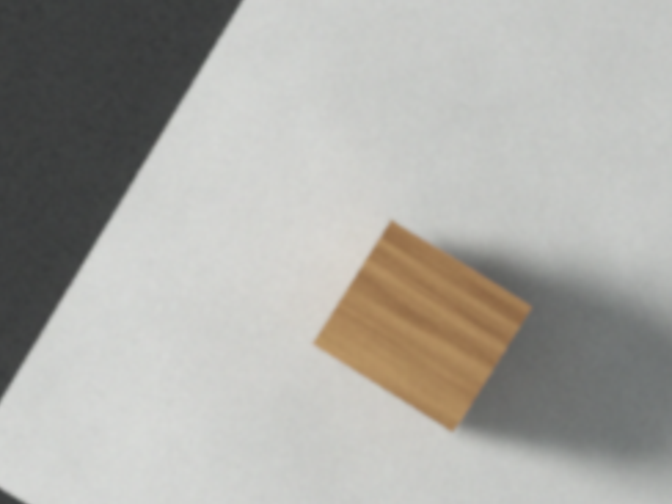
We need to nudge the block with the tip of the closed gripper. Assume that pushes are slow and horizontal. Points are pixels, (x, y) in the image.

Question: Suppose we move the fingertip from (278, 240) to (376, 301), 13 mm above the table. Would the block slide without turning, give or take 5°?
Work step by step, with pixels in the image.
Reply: In the image, it goes mostly right.
The center of mass is at (422, 328).
The push's line passes through the center of mass.
Pushing right, through the center of mass, slides it with almost no turn.
Answer: Yes.
